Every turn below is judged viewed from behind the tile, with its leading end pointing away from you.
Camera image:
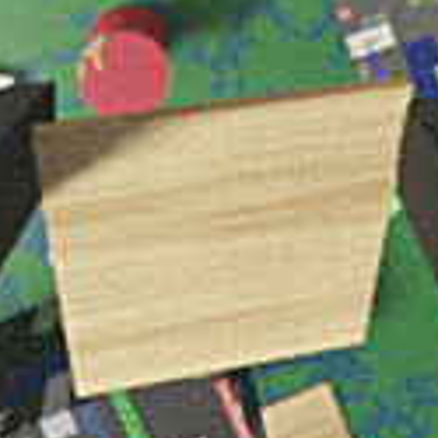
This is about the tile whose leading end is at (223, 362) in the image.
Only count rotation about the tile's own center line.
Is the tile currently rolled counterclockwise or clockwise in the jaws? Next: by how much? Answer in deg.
13° counterclockwise
